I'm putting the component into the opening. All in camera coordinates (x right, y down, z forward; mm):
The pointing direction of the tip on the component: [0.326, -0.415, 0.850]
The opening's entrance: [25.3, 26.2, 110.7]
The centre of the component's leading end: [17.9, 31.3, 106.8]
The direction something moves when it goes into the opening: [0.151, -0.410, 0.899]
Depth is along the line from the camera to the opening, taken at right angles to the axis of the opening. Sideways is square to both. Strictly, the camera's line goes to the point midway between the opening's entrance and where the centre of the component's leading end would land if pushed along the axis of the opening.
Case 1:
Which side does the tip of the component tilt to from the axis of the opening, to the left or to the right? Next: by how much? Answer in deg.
10° right

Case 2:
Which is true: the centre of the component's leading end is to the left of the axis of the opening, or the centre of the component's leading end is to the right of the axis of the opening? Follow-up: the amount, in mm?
7 mm left

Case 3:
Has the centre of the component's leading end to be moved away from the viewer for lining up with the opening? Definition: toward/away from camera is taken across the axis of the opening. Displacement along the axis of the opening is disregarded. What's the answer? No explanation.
no
